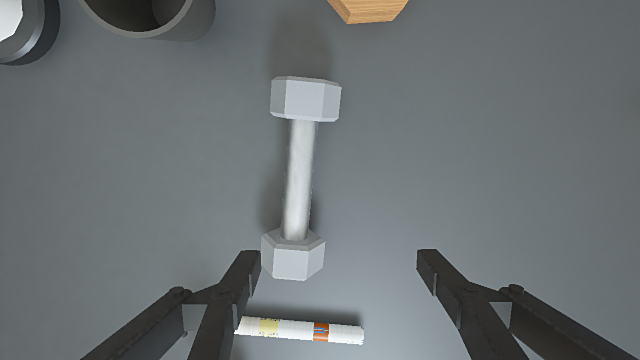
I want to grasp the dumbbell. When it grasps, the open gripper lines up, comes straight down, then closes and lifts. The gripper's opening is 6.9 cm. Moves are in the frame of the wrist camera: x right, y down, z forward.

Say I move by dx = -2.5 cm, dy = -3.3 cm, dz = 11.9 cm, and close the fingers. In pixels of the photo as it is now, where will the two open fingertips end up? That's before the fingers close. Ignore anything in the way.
(254, 183) and (342, 182)

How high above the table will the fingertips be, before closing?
4.3 cm

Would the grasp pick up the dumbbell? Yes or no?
No
